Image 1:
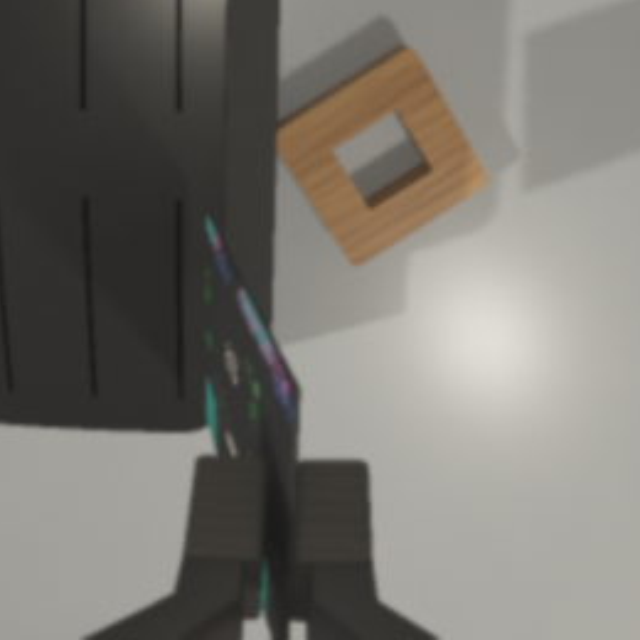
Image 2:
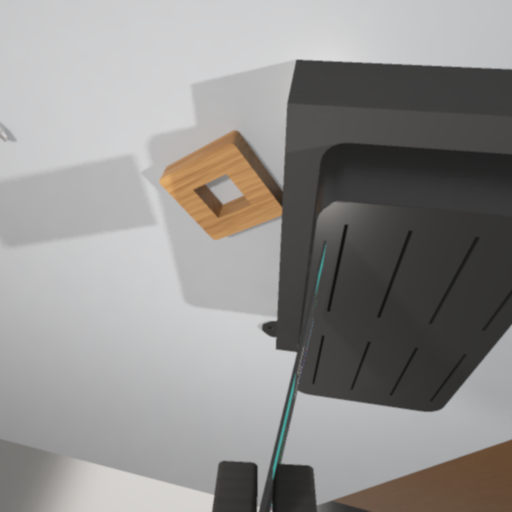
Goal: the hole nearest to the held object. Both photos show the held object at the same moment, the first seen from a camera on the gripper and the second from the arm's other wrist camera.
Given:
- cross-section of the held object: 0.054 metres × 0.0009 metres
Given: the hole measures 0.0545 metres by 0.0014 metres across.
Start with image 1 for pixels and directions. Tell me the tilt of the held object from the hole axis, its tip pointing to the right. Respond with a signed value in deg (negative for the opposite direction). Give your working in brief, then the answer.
Tip at [208, 323]
50 mm back along its center line: [246, 429]
If it were straight, that would be at [208, 441]
The difference has a component of 36.5 px to the right
At about 5.65 px/mm, that's 36.5 / 5.65 = 6.5 mm
Its tail end leans asin(6.5 / 50) = 7° that way, so its tip points to the left
Answer: -7

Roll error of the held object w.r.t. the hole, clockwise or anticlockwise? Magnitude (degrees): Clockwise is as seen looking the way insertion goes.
0 degrees

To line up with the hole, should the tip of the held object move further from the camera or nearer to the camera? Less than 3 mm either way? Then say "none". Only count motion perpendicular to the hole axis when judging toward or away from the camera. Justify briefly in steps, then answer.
Image 1: tip at [208, 323], hole at [179, 305]
Image 2: tip at [317, 286], hole at [336, 273]
Let g be the gap along the axis, d the offset away from image 1's camera, and s the offset to the right in image 1
s ≈ 7.1 mm
In image 1 it looks 3.7 mm out along the axis: 0.41 g + 0.91 d - 0.04 s = 3.7
In image 2 it looks 5.2 mm out along the axis: 0.77 g - 0.63 d - 0.1 s = 5.2
Solving: g = 8.2 mm, d = 0.7 mm
Answer: none

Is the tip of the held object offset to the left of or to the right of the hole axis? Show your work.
Tip at [208, 323], hole at [179, 305]
Gap along the axis ≈ 8.2 mm
Pushed straight in, it lands at [208, 308]
Its miss has a component of 29.2 px to the right
Scale that way ≈ 4.13 px/mm
Offset = 29.2 / 4.13 = 7.1 mm
Answer: Right

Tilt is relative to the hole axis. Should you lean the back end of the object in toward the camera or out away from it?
away

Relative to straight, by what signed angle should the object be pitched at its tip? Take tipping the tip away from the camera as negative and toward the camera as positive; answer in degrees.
+3°

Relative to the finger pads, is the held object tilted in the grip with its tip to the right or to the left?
Left

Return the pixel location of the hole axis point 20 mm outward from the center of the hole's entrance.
[176, 342]

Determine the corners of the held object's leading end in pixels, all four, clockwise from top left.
[206, 219], [210, 219], [210, 416], [207, 417]

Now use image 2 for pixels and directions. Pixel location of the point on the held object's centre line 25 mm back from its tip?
[304, 342]

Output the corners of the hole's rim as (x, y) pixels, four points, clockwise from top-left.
[344, 226], [348, 226], [330, 310], [327, 310]

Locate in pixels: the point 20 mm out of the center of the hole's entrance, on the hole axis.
[335, 315]

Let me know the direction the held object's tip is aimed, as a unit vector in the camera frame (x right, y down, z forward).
[0.29, -0.72, 0.63]

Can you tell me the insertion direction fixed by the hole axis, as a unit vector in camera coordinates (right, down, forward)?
[0.16, -0.71, 0.68]

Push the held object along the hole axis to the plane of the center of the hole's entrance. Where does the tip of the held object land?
[318, 270]

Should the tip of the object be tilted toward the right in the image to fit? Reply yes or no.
no

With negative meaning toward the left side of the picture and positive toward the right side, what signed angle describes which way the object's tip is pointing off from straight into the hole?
+8°
